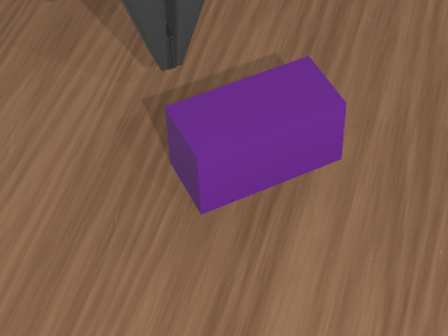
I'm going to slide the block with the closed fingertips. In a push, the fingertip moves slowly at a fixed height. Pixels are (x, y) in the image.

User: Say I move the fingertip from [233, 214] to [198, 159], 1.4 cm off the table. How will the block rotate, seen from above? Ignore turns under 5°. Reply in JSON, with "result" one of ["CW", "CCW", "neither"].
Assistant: {"result": "CW"}
